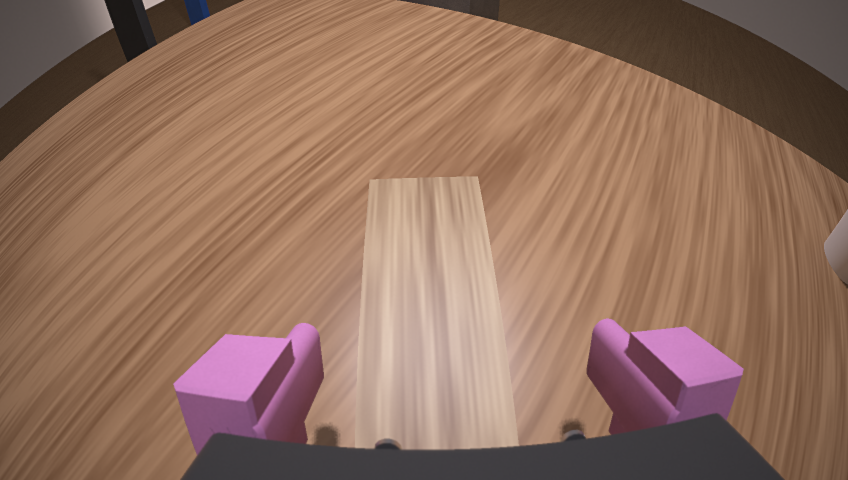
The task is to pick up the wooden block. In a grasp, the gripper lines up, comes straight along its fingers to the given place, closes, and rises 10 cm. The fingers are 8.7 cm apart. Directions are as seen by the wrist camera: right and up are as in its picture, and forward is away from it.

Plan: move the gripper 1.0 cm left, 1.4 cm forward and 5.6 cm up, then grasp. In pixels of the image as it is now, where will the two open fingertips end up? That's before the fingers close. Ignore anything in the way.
(303, 185) and (550, 184)

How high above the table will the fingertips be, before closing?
6.8 cm

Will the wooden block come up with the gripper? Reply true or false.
false

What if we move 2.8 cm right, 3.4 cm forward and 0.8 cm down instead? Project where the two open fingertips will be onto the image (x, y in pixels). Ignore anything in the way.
(413, 350) and (614, 341)

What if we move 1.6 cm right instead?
(373, 356) and (630, 345)

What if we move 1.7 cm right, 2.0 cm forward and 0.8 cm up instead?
(380, 320) and (608, 314)

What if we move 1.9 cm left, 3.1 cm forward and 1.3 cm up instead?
(295, 300) and (514, 300)
